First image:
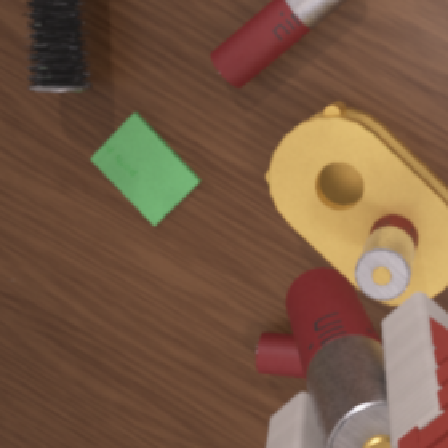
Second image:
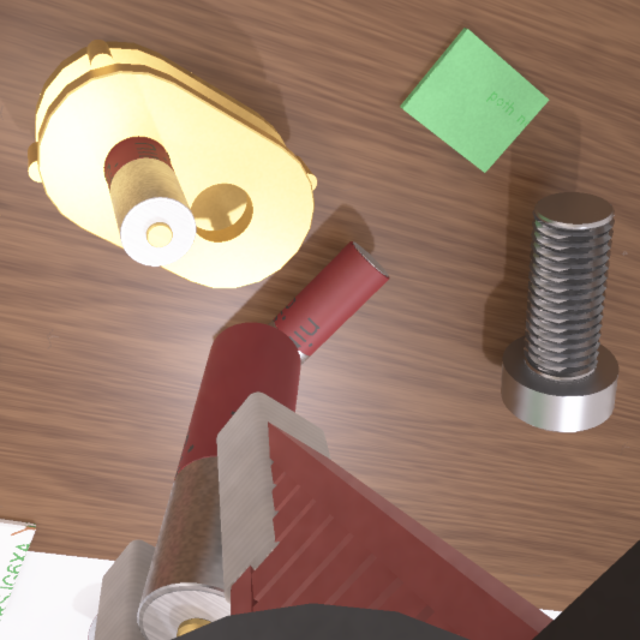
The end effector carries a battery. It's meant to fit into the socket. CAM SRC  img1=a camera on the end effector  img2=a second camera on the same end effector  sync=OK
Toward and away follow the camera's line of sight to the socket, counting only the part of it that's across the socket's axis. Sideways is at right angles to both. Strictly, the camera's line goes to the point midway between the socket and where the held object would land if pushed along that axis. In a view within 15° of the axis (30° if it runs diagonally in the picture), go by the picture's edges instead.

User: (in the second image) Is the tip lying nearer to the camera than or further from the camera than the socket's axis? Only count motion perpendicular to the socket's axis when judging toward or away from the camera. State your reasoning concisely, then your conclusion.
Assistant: The second image: tip at (255, 359), socket at (221, 213)
The first image: tip at (320, 299), socket at (339, 186)
Let g be the gap along the axis, d the offset away from the second image's camera, and s the offset to the right in the second image
s ≈ -5.5 mm
In the second image it looks 22.7 mm out along the axis: 0.47 g + 0.88 d + 0.03 s = 22.7
In the first image it looks 20.8 mm out along the axis: 0.28 g - 0.63 d + 0.73 s = 20.8
Solving: g = 66.8 mm, d = -9.7 mm
So: Nearer
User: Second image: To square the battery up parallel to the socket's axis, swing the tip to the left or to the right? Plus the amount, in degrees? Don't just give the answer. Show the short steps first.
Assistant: Tip at (255, 359)
30 mm back along its center line: (227, 497)
If it were straight, that would be at (311, 492)
The difference has a component of 78.6 px to the left
At about 7.87 px/mm, that's 78.6 / 7.87 = 10.0 mm
Its rear end leans asin(10.0 / 30) = 19° that way, so its tip points to the right
So: Left, 19 deg
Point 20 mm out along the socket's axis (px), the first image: (326, 202)
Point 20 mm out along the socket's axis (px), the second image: (241, 254)
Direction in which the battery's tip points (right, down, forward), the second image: [0.17, -0.50, 0.85]
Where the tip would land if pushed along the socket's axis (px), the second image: (183, 188)
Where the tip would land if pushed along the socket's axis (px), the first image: (364, 214)
